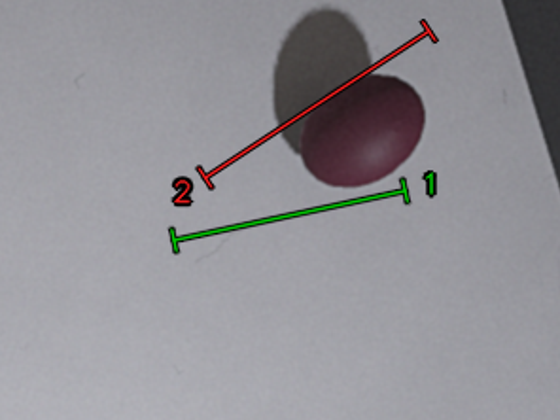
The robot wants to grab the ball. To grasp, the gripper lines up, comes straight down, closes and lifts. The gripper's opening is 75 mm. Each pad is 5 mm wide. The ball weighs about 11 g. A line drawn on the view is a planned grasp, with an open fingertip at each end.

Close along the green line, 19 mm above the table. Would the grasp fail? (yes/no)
yes
